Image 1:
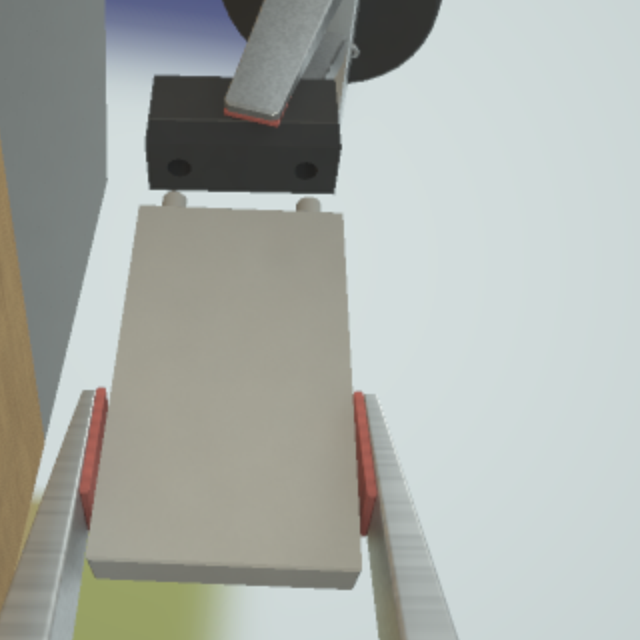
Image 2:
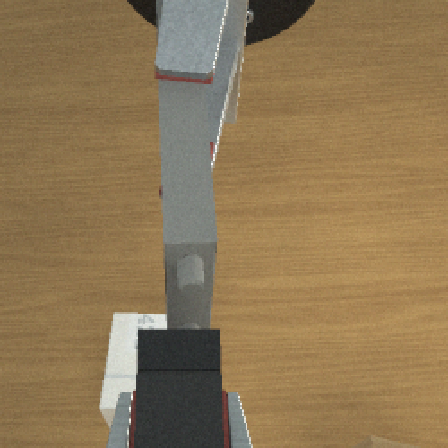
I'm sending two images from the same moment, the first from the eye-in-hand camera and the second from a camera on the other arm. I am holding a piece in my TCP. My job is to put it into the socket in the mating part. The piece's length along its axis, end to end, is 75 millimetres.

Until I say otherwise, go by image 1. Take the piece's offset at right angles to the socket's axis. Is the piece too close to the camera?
Yes.
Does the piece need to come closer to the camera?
No.
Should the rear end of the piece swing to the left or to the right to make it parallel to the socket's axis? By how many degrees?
right, 1°
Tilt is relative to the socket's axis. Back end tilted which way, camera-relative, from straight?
Away from the camera.
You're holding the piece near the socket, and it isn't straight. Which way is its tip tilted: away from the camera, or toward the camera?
toward
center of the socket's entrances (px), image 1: [242, 169]
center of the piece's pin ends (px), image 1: [241, 200]
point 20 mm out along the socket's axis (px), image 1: [241, 238]
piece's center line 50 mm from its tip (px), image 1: [231, 420]
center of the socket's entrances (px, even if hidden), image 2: [179, 375]
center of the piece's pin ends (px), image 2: [190, 323]
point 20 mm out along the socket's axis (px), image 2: [179, 286]
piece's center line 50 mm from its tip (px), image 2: [181, 139]
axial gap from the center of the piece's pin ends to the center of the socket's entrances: 11.5 mm
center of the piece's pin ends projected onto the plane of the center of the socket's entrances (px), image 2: [191, 375]
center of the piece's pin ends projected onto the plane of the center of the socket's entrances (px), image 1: [242, 161]
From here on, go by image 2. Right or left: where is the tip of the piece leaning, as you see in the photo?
right
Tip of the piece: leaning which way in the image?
Right
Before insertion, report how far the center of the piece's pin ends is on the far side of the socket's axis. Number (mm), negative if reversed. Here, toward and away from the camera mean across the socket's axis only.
0.1
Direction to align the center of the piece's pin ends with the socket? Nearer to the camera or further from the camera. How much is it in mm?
nearer, 0.1 mm
